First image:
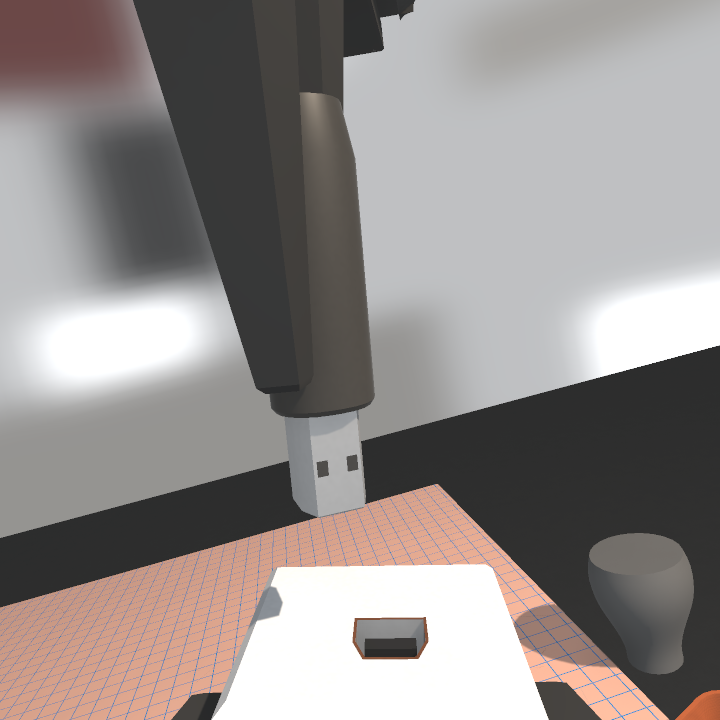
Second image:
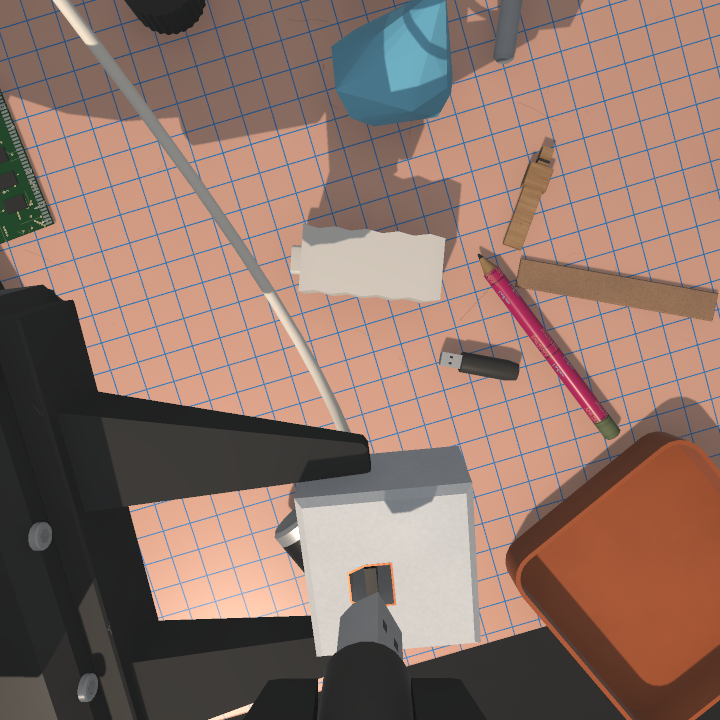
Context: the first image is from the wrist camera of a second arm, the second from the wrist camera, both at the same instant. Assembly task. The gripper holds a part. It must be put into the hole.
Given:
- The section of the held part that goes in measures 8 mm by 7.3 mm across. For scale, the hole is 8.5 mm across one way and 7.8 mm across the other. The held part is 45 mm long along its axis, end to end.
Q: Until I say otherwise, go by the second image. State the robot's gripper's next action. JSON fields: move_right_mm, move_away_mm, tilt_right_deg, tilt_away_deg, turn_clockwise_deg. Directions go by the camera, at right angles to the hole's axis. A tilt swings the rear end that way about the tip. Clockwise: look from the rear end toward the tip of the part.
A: {"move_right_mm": 0.5, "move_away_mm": 6.5, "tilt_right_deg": 2, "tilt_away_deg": 3, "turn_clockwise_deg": 22}
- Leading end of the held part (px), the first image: (332, 503)
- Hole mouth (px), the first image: (390, 637)
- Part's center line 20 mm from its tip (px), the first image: (316, 338)
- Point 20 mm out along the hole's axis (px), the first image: (386, 480)
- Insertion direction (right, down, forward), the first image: [0.03, 0.99, 0.12]
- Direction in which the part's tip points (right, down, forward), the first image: [0.08, 0.99, 0.14]
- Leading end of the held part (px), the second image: (369, 620)
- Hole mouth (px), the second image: (371, 585)
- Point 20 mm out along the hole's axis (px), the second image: (373, 667)
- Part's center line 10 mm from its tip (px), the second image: (367, 666)
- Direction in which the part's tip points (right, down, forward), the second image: [0.02, -0.22, 0.98]
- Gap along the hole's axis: 17 mm
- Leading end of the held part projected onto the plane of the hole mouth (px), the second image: (368, 555)
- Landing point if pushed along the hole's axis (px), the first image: (337, 637)
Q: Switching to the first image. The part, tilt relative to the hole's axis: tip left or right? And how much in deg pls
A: Right, 3 deg
